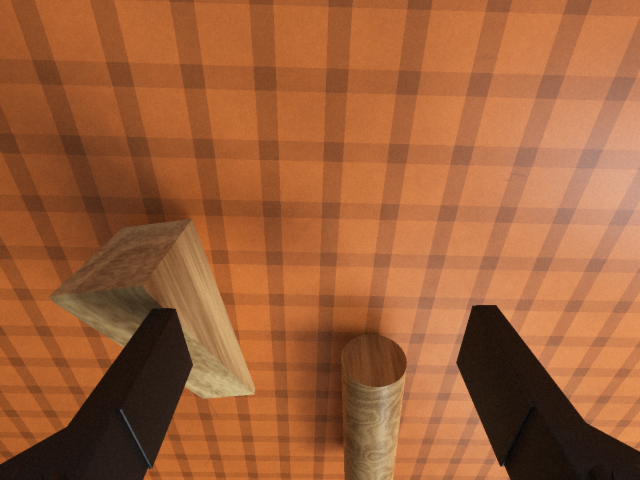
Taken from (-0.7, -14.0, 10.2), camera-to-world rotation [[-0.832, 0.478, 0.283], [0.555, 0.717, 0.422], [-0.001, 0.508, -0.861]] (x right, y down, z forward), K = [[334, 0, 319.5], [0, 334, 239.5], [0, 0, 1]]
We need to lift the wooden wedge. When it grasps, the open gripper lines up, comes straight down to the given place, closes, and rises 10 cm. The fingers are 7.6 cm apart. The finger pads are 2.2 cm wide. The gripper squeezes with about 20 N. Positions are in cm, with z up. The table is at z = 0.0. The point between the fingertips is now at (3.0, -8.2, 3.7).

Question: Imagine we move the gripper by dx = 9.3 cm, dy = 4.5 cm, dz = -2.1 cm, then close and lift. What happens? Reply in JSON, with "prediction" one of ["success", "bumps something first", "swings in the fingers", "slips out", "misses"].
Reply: {"prediction": "misses"}

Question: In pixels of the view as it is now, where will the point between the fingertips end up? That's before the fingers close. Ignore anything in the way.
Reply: (209, 439)

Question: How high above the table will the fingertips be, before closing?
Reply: 1.5 cm

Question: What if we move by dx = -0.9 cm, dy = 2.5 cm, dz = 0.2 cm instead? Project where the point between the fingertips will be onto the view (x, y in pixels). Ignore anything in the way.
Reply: (395, 379)

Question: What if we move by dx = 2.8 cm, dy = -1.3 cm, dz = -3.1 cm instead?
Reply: (239, 280)

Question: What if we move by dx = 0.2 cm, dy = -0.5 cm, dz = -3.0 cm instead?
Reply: (310, 263)

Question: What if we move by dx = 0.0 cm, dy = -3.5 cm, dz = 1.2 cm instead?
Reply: (225, 275)
